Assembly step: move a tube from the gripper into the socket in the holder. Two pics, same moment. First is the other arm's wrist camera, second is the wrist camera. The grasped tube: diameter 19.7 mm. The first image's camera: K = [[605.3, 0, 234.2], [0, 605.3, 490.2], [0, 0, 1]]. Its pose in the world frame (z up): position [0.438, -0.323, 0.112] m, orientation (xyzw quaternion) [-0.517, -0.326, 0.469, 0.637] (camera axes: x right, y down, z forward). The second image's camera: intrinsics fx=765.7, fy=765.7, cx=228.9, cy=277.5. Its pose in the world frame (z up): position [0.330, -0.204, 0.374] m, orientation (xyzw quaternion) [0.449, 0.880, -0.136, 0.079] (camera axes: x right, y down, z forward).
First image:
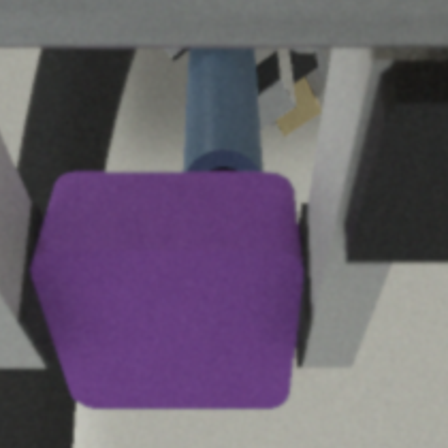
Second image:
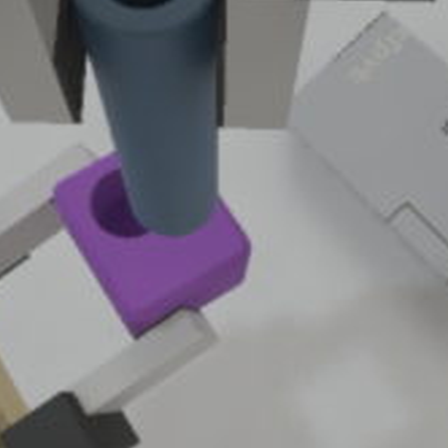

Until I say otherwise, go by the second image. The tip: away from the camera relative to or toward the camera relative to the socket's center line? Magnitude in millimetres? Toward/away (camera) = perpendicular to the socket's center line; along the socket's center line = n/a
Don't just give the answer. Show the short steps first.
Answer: The second image: tip at (173, 195), socket at (128, 202)
The first image: tip at (223, 191), socket at (147, 245)
Let g be the gap along the axis, d the offset away from the second image's camera, and s the offset to the right in the second image
s ≈ 11.0 mm
In the second image it looks -0.5 mm out along the axis: 0.39 g + 0.92 d - 0.06 s = -0.5
In the first image it looks 15.3 mm out along the axis: 0.58 g - 0.48 d - 0.65 s = 15.3
Solving: g = 28.8 mm, d = -12.0 mm
So: toward, 12.0 mm

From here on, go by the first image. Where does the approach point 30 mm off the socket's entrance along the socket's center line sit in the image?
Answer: (157, 165)

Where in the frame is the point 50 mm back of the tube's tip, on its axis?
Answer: (222, 86)

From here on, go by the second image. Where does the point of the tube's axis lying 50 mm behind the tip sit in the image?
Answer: (157, 74)

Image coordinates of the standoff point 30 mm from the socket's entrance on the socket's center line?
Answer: (118, 151)

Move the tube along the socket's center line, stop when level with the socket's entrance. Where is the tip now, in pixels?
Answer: (176, 238)

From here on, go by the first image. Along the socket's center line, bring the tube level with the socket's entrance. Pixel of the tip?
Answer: (222, 267)
